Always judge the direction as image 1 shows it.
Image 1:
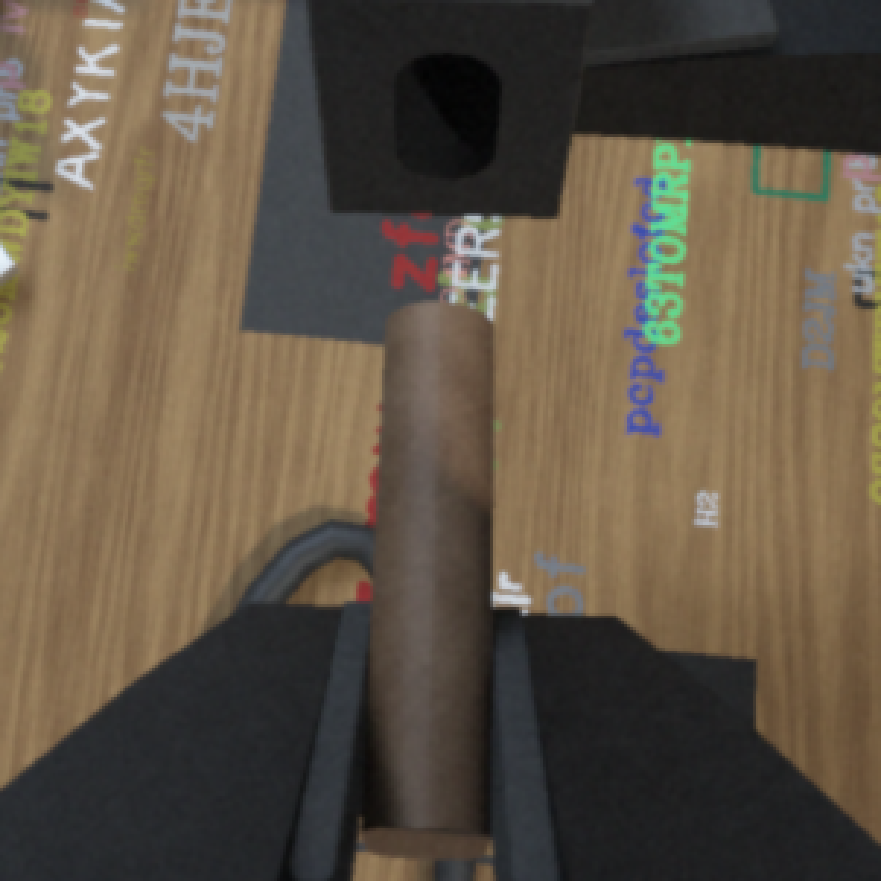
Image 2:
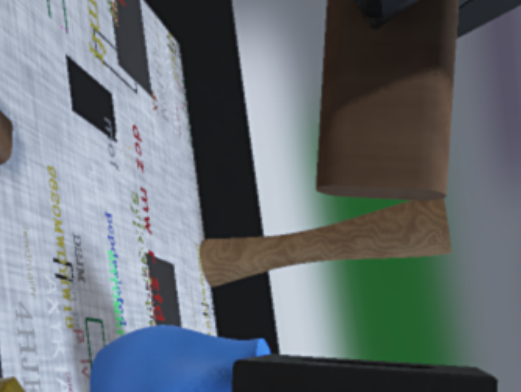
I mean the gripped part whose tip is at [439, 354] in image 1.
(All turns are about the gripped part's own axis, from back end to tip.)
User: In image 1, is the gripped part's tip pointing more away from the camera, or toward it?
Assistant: away
